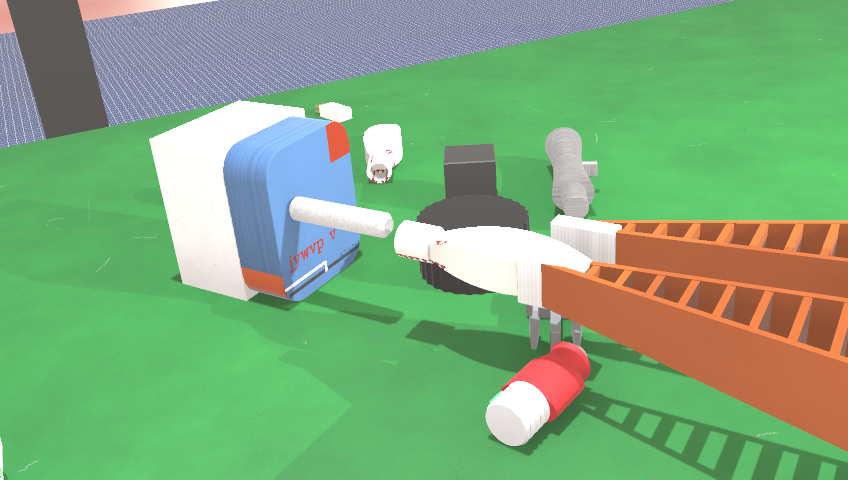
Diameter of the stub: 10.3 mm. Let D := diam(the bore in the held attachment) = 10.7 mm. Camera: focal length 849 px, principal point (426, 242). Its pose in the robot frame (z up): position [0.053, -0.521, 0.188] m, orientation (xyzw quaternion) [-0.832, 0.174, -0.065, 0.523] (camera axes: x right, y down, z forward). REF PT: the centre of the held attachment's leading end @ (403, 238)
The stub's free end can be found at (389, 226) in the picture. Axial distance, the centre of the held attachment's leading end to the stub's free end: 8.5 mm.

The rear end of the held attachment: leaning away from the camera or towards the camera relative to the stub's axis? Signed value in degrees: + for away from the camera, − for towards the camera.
1.7

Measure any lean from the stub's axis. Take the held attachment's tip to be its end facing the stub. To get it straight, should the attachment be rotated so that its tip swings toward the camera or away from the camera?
Away from the camera

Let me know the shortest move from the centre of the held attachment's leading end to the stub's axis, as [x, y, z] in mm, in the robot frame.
[2.6, 2.0, 2.3]

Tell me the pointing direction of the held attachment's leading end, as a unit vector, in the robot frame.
[-0.64, 0.77, 0.02]

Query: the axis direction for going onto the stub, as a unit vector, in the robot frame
[-0.62, 0.79, 0.00]

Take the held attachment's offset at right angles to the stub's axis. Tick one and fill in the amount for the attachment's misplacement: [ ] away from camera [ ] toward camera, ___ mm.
Toward camera, 1.7 mm
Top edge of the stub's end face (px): (390, 218)
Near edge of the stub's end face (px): (385, 225)
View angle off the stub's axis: 58.2 degrees
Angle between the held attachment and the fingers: 1.7 degrees
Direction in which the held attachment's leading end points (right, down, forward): [-0.87, -0.18, 0.46]
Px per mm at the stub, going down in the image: 2.5
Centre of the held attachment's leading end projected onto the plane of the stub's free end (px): (385, 234)
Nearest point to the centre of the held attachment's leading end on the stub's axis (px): (407, 229)
